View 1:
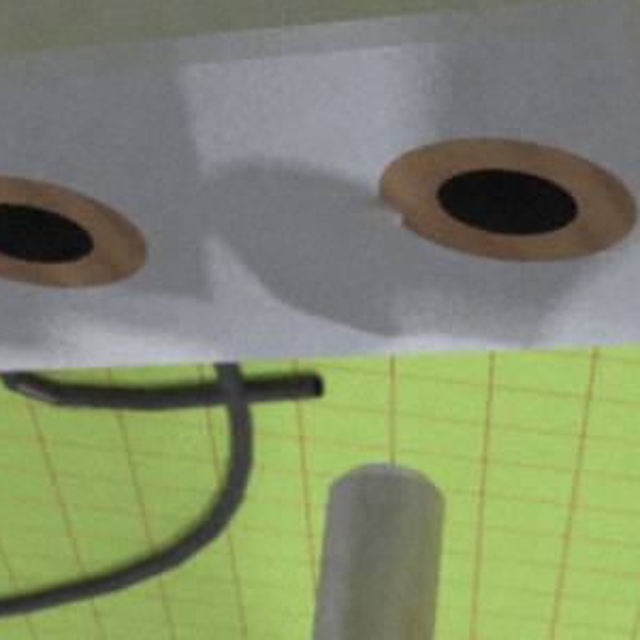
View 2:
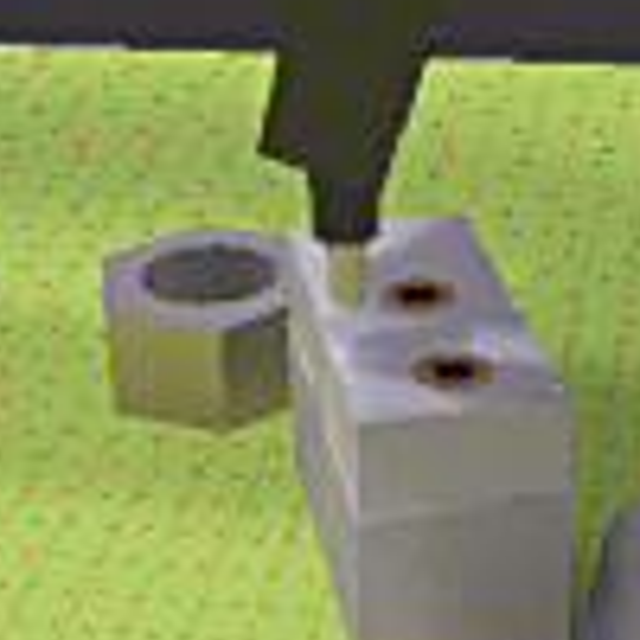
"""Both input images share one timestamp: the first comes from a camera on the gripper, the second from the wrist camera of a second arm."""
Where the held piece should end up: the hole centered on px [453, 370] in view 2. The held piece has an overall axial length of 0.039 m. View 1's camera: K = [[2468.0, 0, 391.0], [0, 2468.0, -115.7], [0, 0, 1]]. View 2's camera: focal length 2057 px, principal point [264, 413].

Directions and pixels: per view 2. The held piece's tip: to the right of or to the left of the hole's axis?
left
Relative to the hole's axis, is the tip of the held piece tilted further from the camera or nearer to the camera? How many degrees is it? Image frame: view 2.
1.8 degrees further
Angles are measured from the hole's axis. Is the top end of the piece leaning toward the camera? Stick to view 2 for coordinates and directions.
Yes
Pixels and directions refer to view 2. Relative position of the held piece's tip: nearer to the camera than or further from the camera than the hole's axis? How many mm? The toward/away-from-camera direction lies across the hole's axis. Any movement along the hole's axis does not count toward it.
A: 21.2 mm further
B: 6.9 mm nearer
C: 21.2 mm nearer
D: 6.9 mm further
D
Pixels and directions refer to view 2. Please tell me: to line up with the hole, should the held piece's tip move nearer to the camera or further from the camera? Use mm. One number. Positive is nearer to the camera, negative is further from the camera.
6.9
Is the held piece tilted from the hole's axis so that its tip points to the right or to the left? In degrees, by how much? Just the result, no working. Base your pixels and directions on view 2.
1.1 degrees right
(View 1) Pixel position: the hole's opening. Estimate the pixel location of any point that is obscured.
[507, 202]
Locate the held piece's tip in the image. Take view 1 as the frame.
[388, 478]
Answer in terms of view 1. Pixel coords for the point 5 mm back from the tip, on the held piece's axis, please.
[378, 584]
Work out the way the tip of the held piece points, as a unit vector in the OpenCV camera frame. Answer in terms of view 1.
[0.09, -0.83, 0.55]
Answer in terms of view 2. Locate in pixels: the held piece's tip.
[350, 302]
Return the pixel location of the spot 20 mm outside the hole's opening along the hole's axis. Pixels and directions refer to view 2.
[452, 237]
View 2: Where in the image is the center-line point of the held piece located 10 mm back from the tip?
[347, 238]
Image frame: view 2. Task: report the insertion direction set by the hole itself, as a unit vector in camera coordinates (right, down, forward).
[0.05, 0.87, 0.49]
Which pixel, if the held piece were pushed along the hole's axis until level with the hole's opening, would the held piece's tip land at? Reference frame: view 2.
[352, 349]
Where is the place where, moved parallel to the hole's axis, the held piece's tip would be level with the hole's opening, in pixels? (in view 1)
[407, 335]
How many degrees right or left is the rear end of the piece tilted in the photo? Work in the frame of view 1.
2.0° right.
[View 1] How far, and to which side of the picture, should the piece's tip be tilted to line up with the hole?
2.0° to the right
